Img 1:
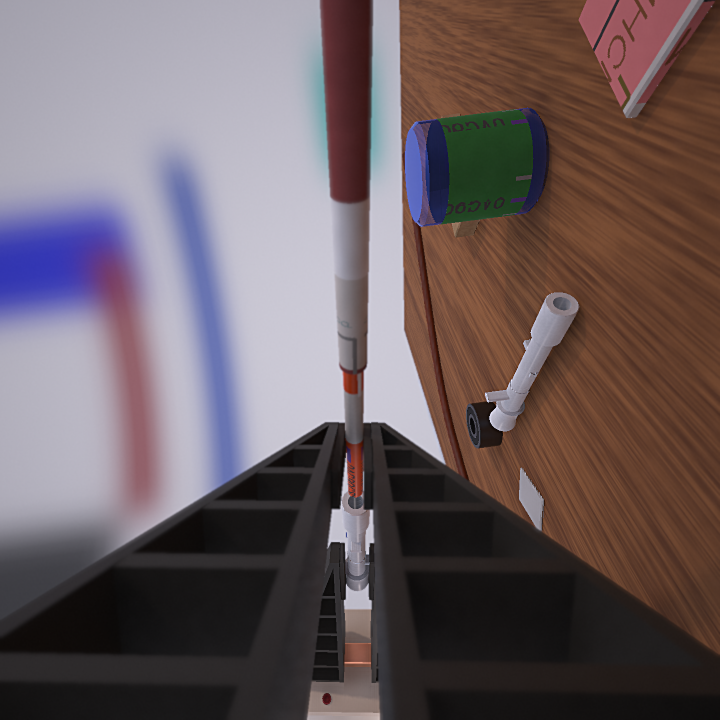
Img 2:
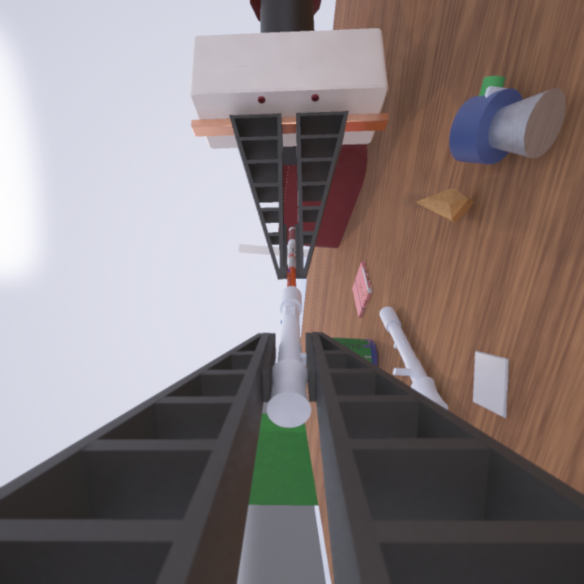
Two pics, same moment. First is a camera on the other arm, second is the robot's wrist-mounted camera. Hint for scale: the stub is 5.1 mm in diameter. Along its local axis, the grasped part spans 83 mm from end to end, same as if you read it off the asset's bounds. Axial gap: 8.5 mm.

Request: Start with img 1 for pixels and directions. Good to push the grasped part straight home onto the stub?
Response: Yes. It's lined up and straight, so push it straight on.
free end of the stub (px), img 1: (355, 490)
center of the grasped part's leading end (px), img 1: (355, 501)
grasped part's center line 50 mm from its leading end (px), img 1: (356, 553)
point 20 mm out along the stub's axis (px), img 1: (355, 515)
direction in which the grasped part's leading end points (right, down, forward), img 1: [-0.01, -0.70, -0.71]
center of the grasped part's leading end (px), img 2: (291, 295)
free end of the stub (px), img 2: (291, 289)
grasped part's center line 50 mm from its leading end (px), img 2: (290, 347)
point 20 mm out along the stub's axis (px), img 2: (291, 304)
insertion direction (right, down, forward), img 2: [0.02, -0.36, 0.93]
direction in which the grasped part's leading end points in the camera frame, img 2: [0.02, -0.36, 0.93]
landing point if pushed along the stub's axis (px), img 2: (291, 289)
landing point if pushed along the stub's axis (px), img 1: (355, 490)
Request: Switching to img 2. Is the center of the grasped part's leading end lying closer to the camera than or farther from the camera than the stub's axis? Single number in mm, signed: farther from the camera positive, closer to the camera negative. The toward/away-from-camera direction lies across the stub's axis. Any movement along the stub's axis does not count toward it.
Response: 0.0
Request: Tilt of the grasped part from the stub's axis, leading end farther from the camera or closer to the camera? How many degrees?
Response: 0°
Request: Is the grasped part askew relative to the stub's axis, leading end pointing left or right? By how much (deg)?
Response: 0°
